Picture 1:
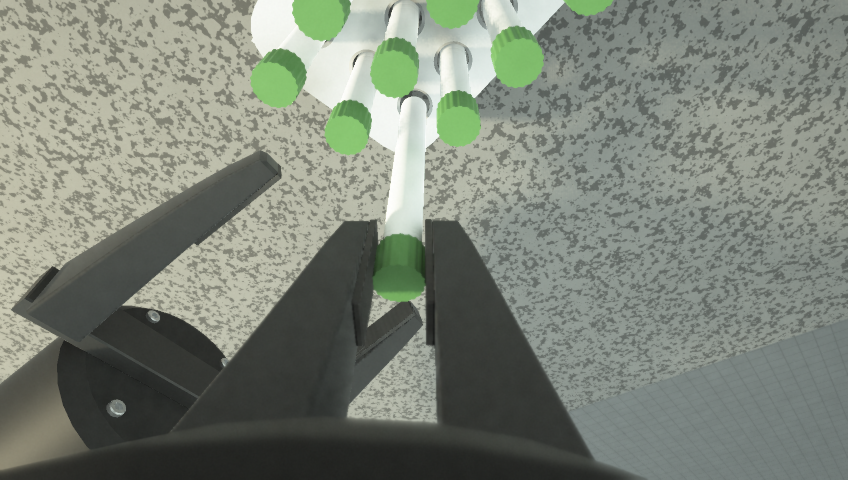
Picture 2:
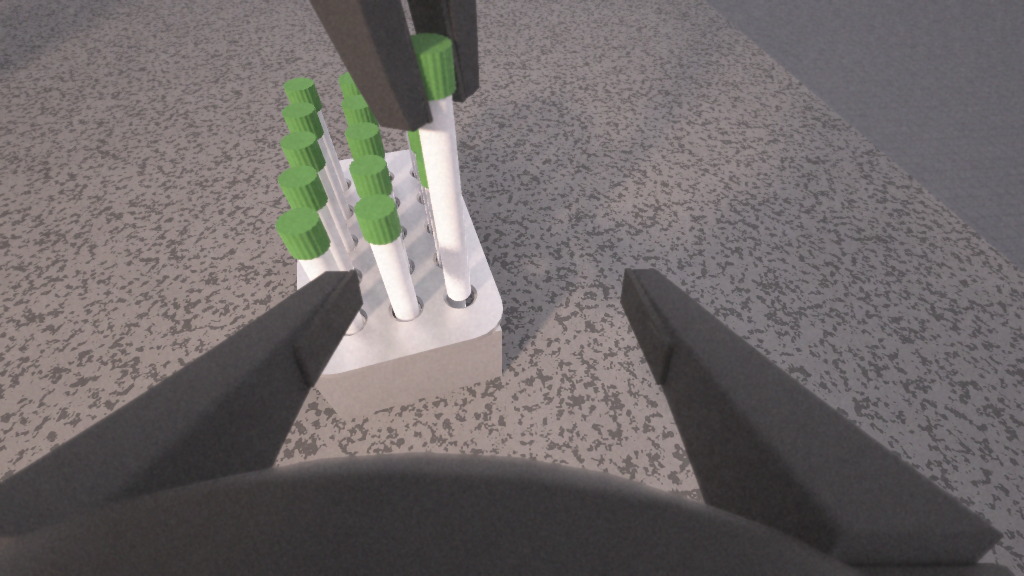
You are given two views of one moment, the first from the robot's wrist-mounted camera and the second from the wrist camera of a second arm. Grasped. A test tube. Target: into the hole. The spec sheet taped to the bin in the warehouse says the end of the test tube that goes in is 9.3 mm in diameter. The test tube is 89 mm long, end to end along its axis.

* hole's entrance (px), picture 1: (414, 106)
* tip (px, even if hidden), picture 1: (414, 107)
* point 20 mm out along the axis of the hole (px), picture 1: (412, 131)
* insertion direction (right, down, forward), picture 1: [0.02, -0.65, 0.76]
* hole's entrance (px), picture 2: (460, 295)
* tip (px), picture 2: (459, 292)
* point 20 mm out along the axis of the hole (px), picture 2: (455, 260)
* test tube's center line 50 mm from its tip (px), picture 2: (444, 187)
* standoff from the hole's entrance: 1.7 mm
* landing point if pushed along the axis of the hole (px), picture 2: (459, 295)
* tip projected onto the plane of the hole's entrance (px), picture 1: (414, 105)
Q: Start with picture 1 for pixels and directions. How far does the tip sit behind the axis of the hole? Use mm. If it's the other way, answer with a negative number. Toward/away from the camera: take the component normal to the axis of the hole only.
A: -0.2
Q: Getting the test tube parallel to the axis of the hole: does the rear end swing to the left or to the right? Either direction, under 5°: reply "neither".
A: neither
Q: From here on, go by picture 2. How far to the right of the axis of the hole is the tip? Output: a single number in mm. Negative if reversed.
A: -0.2
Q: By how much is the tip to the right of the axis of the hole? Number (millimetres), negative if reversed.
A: -0.2
